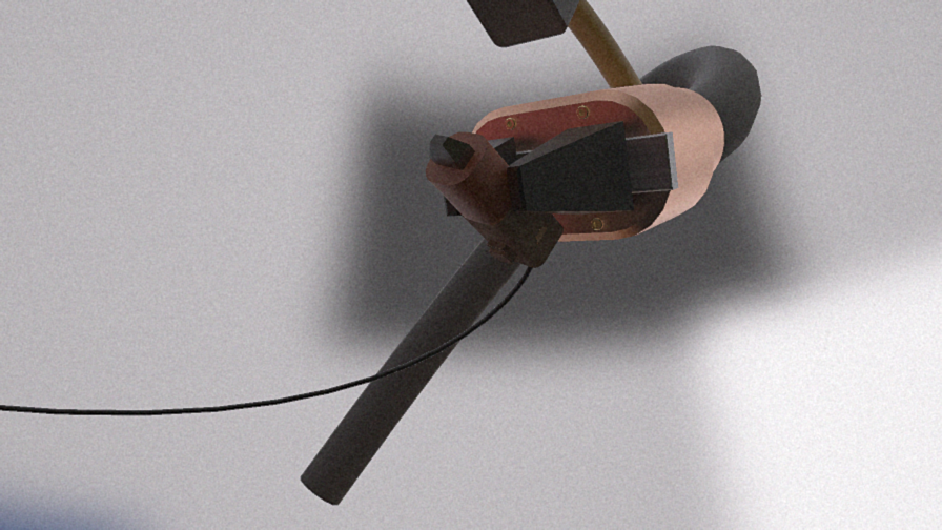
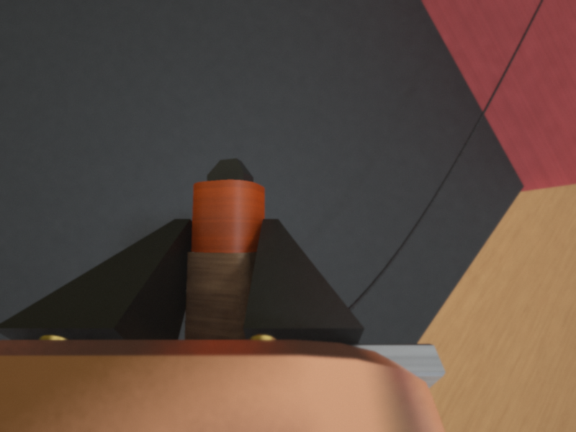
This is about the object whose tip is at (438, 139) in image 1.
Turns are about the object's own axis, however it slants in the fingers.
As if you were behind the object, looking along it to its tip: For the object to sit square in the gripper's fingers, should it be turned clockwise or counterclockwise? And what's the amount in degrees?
17.1 degrees clockwise

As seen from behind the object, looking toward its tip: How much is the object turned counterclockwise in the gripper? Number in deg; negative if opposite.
17.1

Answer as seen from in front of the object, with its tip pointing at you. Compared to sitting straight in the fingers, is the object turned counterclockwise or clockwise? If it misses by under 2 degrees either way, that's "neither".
clockwise
